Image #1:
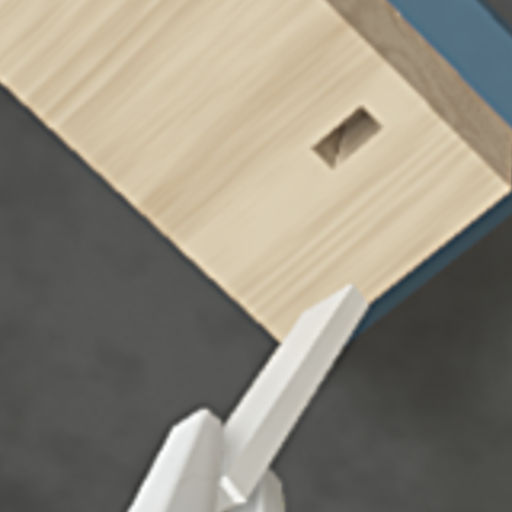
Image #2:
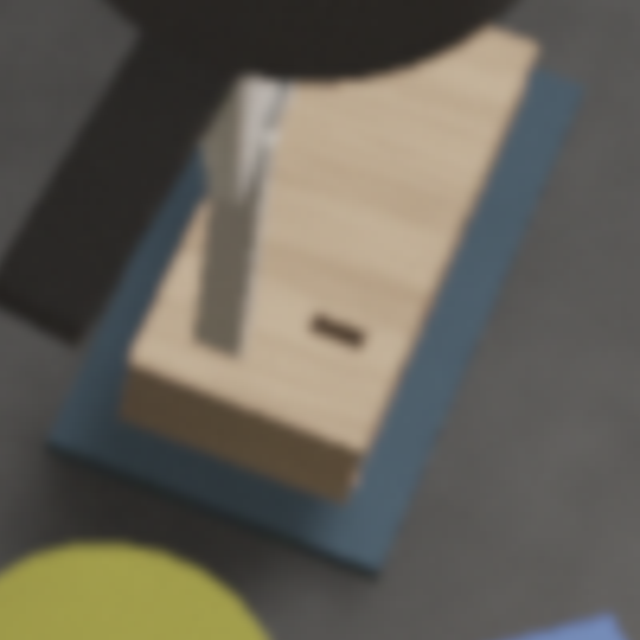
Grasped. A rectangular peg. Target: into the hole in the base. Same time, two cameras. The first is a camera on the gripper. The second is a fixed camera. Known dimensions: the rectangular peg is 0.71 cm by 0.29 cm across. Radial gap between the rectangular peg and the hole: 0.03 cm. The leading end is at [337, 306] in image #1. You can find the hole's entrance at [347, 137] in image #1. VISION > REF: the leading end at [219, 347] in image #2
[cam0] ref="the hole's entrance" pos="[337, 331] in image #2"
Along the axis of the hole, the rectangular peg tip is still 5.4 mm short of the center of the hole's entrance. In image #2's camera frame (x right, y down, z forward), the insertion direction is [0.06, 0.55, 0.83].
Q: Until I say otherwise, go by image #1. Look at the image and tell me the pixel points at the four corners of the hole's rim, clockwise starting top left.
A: [310, 148], [361, 104], [384, 127], [333, 170]

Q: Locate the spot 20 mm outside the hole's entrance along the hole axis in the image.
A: [325, 220]

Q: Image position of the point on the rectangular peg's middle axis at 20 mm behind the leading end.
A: [280, 392]

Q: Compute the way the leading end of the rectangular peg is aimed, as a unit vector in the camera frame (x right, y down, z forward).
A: [0.26, -0.41, 0.88]

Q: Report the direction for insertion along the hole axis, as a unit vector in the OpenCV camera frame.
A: [0.09, -0.46, 0.88]

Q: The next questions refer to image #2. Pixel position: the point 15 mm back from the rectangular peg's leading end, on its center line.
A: [229, 270]

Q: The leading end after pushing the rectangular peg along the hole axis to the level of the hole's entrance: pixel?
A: [214, 368]

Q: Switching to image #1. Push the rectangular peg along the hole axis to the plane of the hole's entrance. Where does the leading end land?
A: [342, 283]

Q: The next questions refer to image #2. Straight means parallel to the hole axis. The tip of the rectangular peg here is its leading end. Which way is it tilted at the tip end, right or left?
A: right

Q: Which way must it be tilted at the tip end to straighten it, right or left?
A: left

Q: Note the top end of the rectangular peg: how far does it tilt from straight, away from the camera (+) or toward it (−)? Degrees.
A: 10°

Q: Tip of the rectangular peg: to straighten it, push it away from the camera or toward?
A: Away

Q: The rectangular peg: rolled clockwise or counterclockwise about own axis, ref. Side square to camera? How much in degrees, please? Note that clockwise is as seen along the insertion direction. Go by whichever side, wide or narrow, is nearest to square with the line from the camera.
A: Unclear from this view: probably between 30 degrees clockwise and 5 degrees counterclockwise. I'd look again from closer, or from another side.

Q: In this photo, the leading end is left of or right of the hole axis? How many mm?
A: left, 14.5 mm

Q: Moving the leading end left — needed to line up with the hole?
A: no

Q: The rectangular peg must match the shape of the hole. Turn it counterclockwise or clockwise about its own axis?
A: counterclockwise

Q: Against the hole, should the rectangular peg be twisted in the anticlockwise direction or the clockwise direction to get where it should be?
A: anticlockwise

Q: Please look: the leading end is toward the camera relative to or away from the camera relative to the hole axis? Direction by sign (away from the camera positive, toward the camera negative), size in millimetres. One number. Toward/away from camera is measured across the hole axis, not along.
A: -10.4

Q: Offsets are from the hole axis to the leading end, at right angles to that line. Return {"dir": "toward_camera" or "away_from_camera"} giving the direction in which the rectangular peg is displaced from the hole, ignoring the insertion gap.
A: {"dir": "toward_camera"}

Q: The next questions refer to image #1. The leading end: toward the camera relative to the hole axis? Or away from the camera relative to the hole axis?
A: away

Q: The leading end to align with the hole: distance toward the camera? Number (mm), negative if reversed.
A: 17.5
